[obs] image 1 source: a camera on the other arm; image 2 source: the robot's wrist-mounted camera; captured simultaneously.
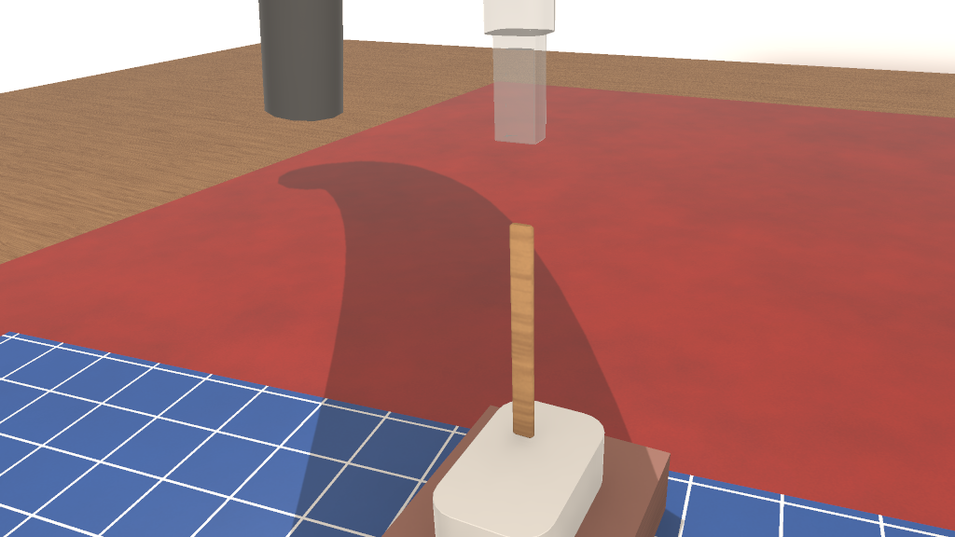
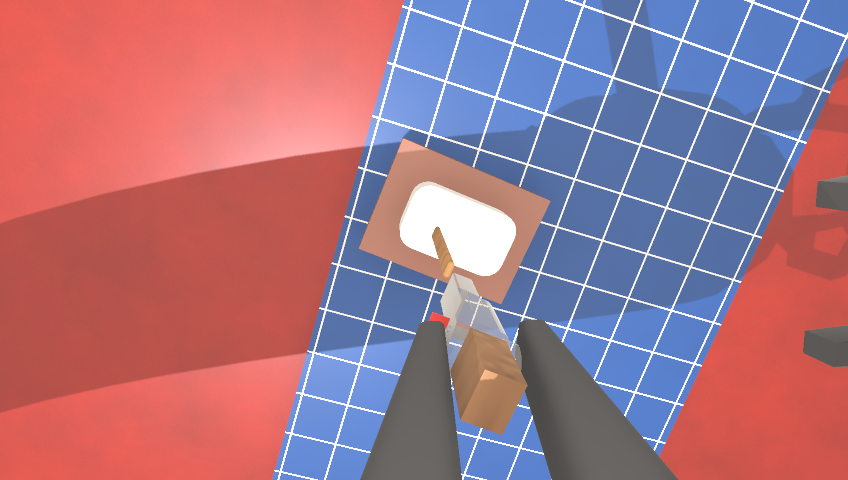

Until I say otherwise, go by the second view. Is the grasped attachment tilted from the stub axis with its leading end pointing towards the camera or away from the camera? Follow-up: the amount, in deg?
0°

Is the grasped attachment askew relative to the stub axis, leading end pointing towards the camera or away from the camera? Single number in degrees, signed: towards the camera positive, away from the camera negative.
0

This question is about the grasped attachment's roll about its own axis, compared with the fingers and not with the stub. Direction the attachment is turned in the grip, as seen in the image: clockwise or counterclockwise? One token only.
clockwise

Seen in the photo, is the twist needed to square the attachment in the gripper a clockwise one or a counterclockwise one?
It's a counterclockwise twist.

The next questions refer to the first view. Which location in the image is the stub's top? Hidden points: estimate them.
(521, 224)

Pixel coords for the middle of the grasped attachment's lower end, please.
(520, 139)

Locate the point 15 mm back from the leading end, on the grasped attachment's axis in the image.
(519, 72)

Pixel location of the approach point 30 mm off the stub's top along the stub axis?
(520, 98)

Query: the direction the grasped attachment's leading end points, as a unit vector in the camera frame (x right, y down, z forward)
[0.03, 0.91, 0.41]

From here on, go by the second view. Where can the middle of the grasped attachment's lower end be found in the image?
(456, 290)

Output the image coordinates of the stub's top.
(449, 270)

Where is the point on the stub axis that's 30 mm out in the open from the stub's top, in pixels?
(459, 301)

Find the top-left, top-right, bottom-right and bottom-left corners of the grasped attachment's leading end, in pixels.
(453, 272), (472, 279), (458, 308), (439, 301)

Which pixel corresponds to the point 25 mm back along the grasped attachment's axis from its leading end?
(466, 322)

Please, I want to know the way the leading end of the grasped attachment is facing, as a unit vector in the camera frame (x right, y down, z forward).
[-0.03, -0.23, 0.97]

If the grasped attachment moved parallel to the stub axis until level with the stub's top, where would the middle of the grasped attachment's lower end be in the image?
(449, 270)

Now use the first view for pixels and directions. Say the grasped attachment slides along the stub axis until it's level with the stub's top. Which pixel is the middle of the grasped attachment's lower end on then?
(521, 224)
